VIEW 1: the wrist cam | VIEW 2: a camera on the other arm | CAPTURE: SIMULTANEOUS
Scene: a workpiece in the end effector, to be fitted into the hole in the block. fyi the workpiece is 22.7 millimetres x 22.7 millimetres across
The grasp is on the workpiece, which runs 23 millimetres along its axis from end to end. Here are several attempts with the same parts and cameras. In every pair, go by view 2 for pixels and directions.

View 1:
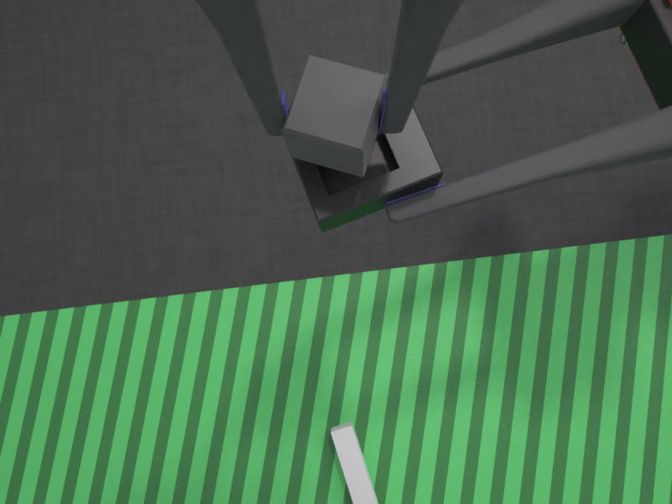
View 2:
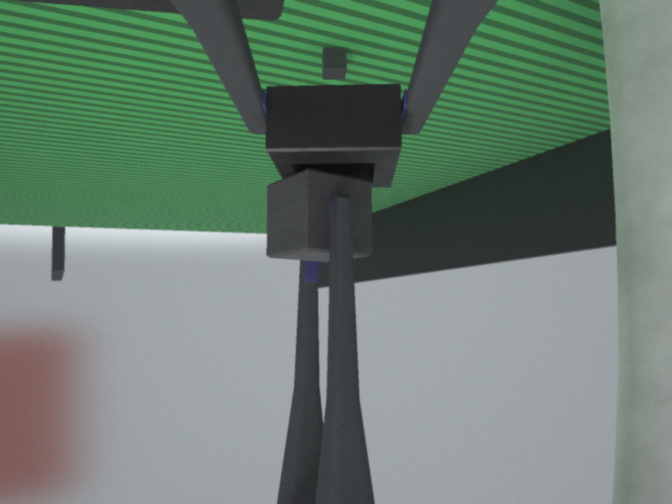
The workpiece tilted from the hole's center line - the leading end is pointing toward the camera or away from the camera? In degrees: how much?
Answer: 0.0 degrees

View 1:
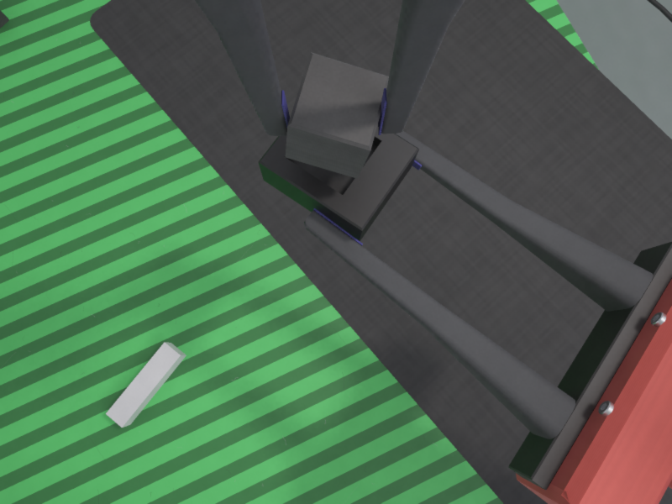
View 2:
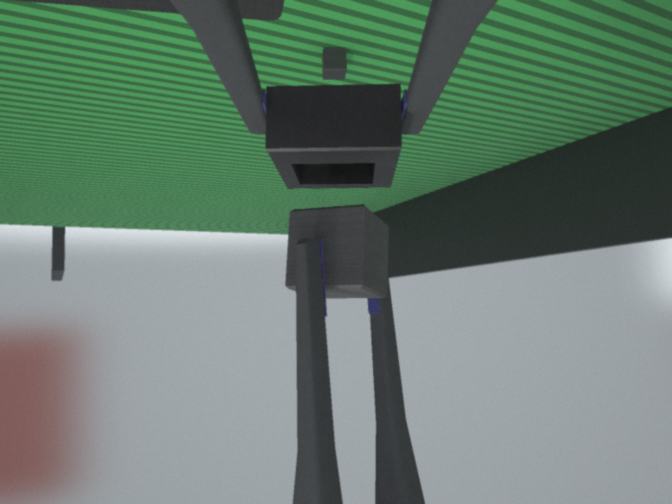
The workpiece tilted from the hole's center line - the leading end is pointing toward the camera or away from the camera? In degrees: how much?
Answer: 4.9 degrees away
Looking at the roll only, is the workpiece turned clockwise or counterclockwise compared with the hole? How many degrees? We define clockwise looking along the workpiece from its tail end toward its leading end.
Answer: 19.6 degrees counterclockwise

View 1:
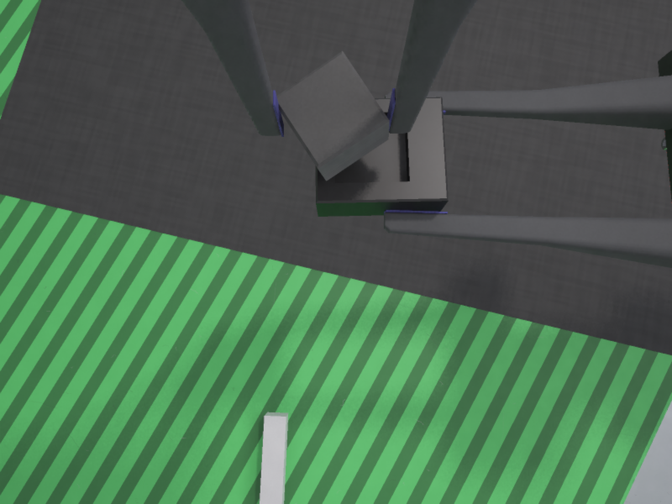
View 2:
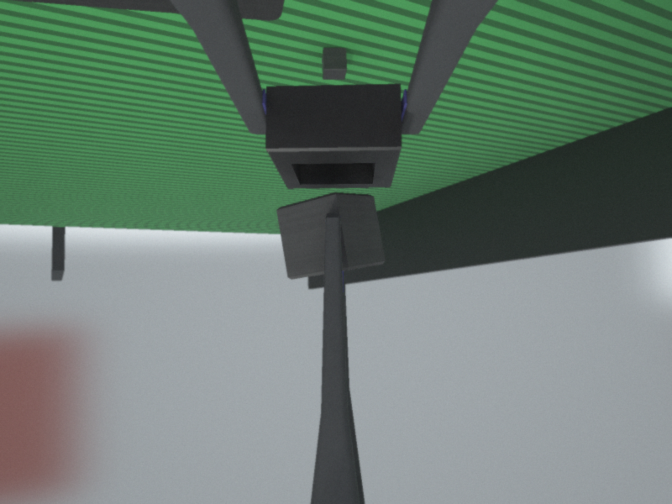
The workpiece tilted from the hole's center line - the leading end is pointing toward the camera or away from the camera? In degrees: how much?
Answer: 4.4 degrees toward
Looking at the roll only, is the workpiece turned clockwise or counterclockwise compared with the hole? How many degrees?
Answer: 31.6 degrees counterclockwise
